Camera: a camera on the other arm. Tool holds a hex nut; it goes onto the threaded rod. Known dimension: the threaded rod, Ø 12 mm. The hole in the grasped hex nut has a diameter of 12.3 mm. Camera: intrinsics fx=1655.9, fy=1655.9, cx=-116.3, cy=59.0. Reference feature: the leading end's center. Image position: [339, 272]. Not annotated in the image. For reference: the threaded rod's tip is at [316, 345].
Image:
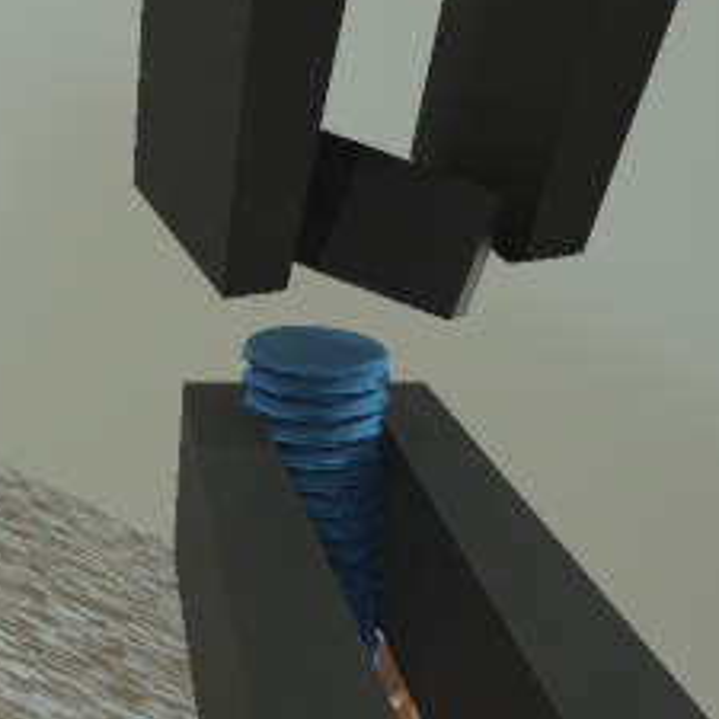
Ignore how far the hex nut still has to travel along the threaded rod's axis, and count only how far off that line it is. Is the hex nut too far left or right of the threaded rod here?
right
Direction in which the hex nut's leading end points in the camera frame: [-0.35, 0.94, 0.03]
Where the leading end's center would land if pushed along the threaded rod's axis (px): [336, 351]
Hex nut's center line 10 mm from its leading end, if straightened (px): [343, 150]
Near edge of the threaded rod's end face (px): [314, 367]
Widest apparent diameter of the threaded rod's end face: 145 px
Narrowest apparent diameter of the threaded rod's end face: 43 px
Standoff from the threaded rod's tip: 6.6 mm

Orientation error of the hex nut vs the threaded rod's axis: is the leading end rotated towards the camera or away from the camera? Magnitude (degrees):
Towards, 12°

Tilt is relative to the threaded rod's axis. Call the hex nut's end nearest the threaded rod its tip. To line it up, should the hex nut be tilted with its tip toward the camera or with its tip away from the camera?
Tilt it 12° with its tip away from the camera.

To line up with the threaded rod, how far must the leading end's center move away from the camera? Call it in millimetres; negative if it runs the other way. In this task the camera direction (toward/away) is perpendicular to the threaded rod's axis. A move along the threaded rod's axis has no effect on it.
1.2

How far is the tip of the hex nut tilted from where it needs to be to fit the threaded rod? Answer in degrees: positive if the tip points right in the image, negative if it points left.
-19°
